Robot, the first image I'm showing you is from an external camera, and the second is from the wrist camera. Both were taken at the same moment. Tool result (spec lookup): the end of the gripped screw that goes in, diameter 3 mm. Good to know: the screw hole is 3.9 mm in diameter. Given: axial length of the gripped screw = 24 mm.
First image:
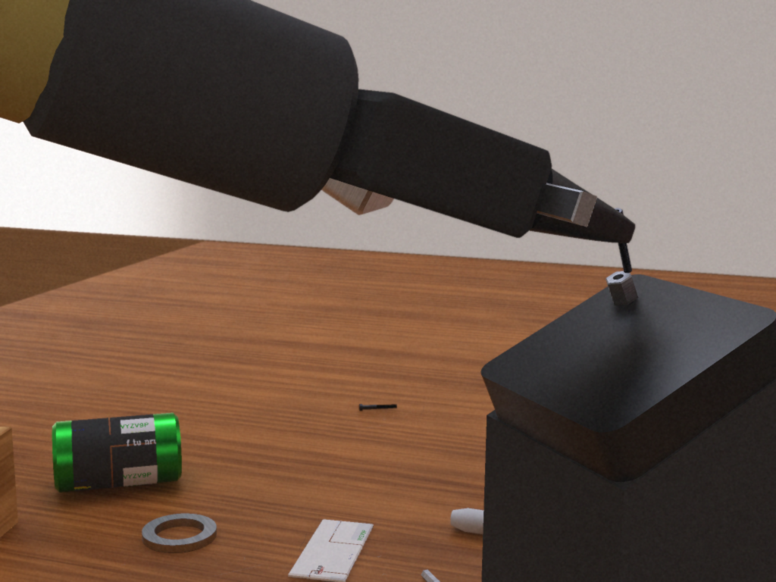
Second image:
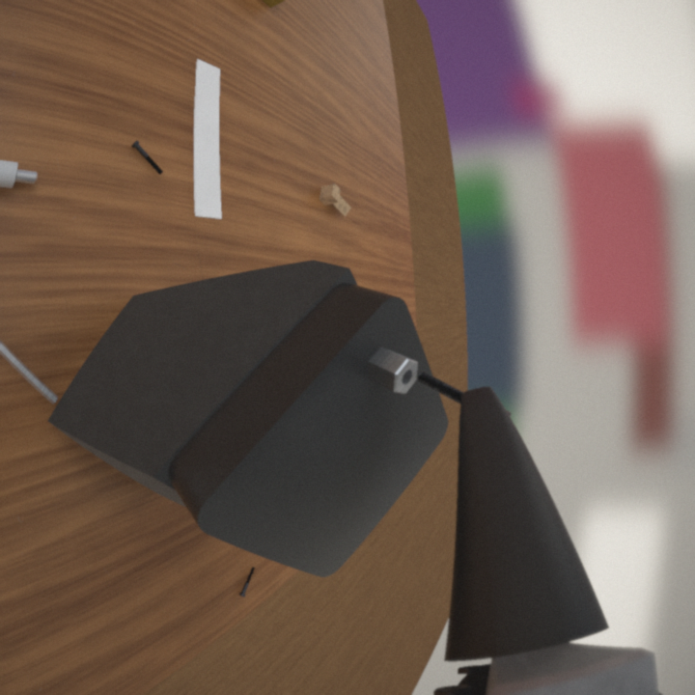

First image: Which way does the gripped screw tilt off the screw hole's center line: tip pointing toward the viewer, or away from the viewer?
away
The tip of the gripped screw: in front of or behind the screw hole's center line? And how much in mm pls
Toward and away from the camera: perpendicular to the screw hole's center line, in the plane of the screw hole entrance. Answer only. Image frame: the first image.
0.5 mm in front
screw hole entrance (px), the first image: x=618, y=276
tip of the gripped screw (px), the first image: x=628, y=271
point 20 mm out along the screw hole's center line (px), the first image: x=602, y=226
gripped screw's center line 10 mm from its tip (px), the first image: x=623, y=246
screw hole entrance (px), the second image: x=407, y=377
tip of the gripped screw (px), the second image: x=420, y=376
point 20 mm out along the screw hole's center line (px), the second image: x=479, y=410
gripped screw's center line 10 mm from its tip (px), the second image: x=455, y=394
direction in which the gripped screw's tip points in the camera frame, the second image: [-0.73, -0.39, 0.56]
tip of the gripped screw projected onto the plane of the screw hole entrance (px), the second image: x=416, y=374
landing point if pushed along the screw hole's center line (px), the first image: x=629, y=274
